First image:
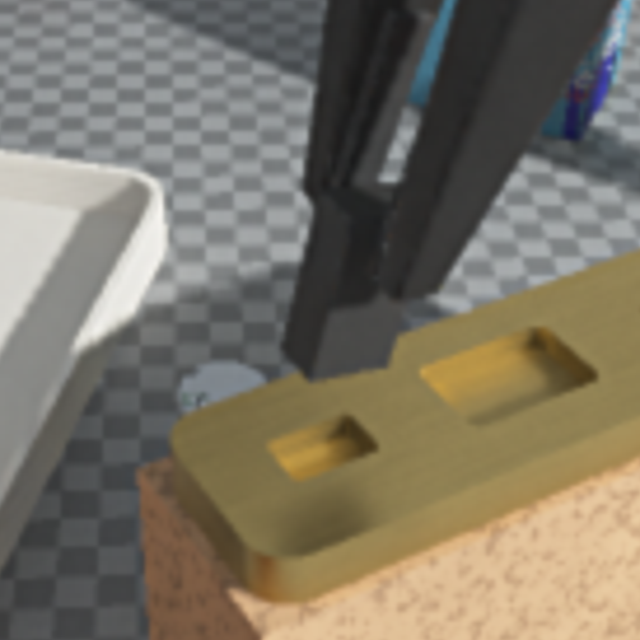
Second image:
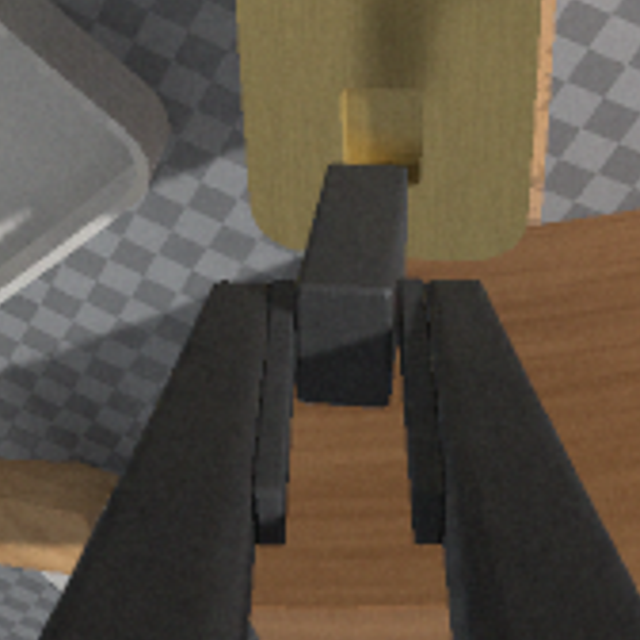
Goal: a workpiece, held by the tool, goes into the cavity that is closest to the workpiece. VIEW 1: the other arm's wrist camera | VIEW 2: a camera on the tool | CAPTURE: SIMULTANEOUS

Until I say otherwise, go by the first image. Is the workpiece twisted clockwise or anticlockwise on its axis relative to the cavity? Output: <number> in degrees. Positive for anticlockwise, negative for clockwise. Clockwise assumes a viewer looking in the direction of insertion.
0.0
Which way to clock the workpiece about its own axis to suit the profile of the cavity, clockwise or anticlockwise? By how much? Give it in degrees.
0.0 deg
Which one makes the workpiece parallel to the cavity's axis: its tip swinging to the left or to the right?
right
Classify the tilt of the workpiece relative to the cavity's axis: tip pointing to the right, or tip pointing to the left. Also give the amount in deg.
left, 10.3 deg
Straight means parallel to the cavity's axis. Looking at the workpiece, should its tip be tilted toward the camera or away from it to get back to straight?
away
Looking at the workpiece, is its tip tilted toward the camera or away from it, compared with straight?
toward
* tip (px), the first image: (333,359)
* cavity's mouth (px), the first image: (323,446)
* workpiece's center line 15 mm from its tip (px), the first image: (358,271)
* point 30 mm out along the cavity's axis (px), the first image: (332,285)
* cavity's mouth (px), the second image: (382,138)
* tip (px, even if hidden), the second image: (366,218)
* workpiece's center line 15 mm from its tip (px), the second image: (354,288)
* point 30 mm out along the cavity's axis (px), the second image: (352,307)
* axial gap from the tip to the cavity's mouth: 17 mm
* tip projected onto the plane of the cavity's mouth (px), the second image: (381,132)
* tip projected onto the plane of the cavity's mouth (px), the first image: (329,444)
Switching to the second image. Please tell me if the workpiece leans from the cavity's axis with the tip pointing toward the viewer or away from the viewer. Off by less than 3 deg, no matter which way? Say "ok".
away
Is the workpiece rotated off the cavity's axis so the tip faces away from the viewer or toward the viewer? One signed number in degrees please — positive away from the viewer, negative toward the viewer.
+11.5
